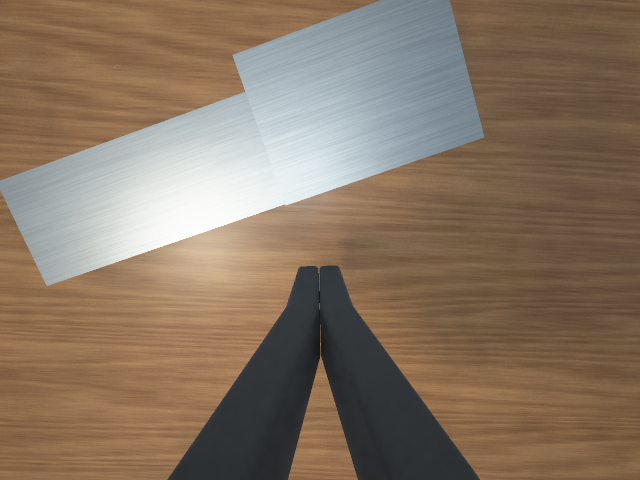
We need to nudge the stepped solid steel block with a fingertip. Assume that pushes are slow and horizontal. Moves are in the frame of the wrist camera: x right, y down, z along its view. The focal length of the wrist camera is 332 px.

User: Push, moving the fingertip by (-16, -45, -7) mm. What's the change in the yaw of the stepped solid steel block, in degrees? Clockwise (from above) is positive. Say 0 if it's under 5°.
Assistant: 0

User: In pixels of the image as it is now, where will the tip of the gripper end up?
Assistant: (268, 149)

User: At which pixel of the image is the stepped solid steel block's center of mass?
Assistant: (275, 144)

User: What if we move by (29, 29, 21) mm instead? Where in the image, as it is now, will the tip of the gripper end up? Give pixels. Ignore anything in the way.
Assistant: (392, 355)
